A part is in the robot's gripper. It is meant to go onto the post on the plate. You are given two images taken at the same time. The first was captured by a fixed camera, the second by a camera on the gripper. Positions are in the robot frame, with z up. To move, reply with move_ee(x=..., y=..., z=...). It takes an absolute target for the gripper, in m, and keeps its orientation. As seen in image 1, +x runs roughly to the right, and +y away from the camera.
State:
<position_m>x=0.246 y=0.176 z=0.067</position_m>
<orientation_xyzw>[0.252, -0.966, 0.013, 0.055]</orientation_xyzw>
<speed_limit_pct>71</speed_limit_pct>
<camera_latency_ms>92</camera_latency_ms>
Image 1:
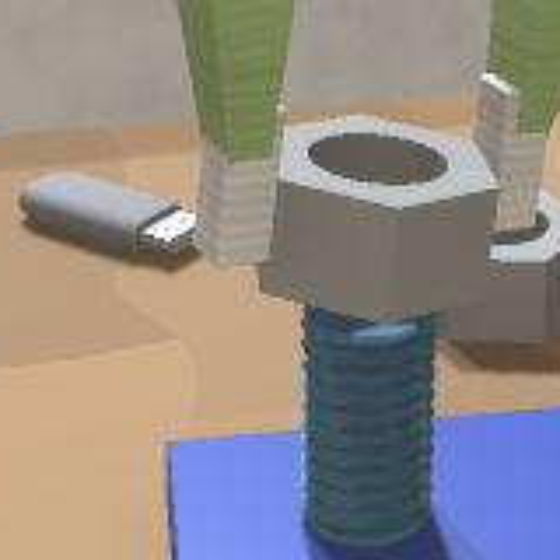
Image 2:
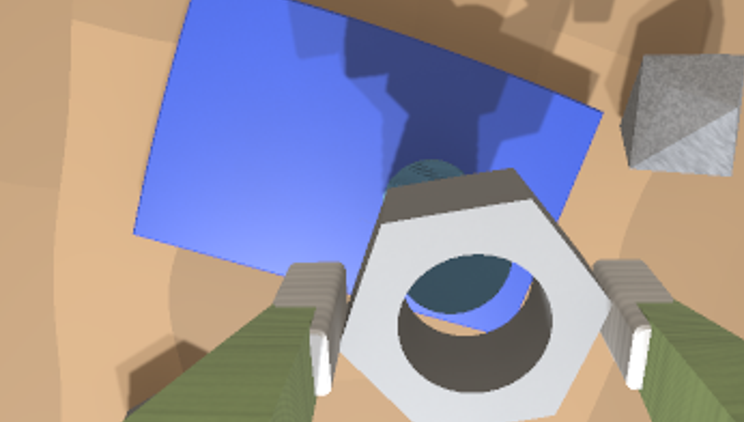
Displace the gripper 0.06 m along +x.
move_ee(x=0.306, y=0.176, z=0.067)
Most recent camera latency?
92 ms
